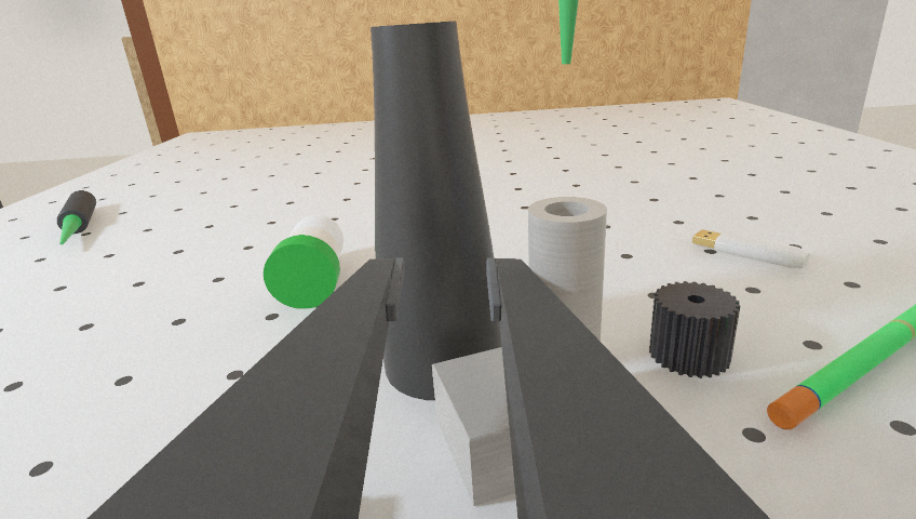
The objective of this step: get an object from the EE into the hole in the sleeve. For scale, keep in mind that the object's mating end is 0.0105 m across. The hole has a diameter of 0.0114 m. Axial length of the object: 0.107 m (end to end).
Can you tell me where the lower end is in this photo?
(566, 64)
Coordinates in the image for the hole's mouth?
(566, 208)
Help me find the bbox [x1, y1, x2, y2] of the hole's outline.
[544, 201, 589, 216]
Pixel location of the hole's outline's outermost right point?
(589, 208)
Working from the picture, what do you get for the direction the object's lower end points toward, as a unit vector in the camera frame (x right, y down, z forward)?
[0.04, 0.93, 0.37]
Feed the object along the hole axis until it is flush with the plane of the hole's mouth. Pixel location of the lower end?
(563, 206)
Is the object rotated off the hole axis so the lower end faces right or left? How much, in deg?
left, 1°
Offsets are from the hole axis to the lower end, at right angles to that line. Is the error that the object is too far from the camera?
Yes
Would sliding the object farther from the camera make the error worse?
Yes
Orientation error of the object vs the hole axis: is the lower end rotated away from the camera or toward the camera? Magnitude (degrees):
toward, 2°
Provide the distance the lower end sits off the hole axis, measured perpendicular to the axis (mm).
2.1 mm
